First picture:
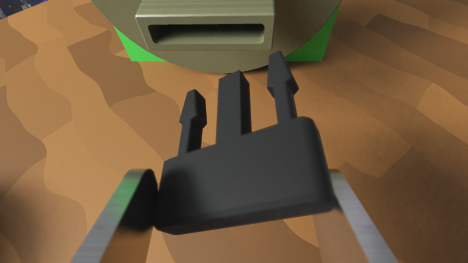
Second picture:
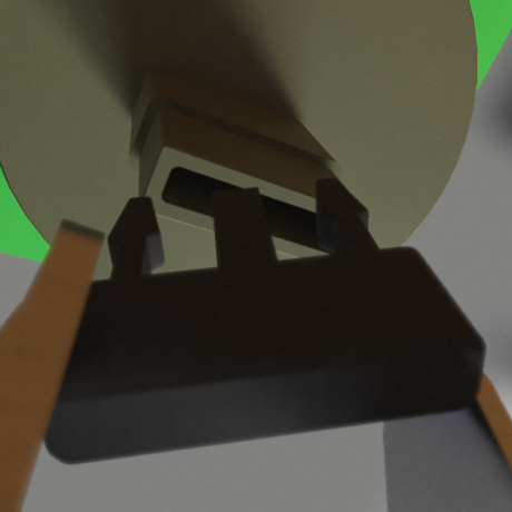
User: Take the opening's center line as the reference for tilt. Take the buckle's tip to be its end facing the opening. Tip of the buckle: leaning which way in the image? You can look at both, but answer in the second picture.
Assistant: Right
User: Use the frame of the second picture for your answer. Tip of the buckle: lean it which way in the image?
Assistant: Left
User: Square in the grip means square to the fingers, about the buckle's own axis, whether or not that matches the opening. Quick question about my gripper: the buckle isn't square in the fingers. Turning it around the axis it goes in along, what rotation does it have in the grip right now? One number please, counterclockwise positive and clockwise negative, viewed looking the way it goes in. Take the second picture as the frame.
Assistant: 30°
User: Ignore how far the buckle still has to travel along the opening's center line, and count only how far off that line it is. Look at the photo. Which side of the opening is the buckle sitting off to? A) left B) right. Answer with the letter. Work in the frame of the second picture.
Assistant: A
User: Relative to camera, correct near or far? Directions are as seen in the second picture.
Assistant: Far
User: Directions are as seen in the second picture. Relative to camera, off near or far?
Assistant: Near
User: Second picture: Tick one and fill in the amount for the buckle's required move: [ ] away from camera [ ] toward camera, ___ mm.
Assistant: Away from camera, 10 mm
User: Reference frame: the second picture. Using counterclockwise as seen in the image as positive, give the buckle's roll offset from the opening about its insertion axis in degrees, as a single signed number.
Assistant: 27
